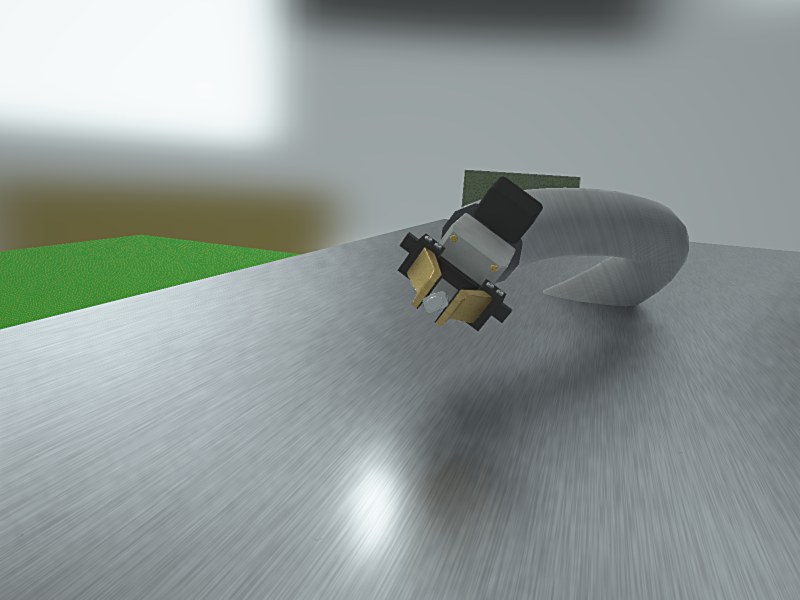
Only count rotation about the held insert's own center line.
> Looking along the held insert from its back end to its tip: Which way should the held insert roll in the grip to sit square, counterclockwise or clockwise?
Clockwise
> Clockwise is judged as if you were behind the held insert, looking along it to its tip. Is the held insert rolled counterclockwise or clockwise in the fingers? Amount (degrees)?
Counterclockwise, 31 deg
